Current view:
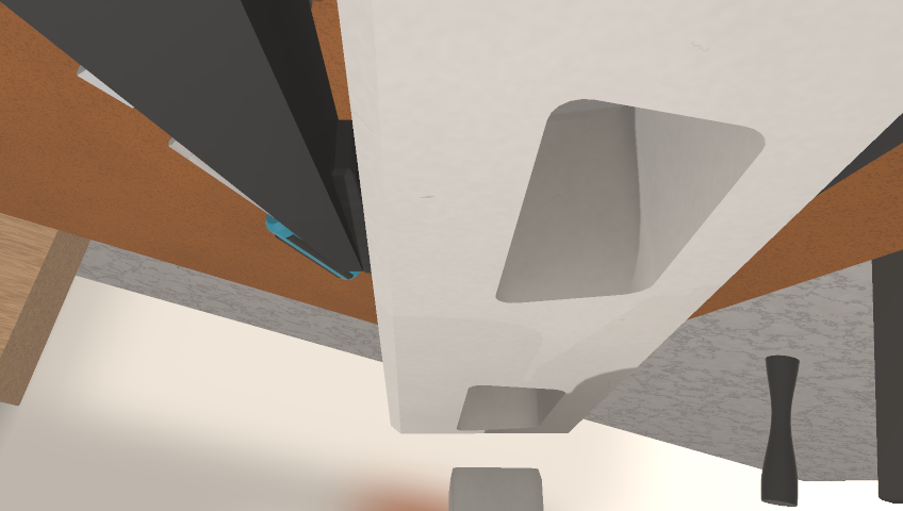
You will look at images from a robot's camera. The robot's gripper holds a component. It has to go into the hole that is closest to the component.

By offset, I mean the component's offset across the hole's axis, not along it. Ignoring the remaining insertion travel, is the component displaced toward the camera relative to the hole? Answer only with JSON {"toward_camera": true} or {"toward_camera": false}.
{"toward_camera": false}
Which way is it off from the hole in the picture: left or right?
Left
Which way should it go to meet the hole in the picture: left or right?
Right
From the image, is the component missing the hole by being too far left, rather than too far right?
Yes
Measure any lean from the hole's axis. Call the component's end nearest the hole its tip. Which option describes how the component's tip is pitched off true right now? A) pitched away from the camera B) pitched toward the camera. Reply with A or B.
B
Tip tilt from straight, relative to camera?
2° toward the camera.
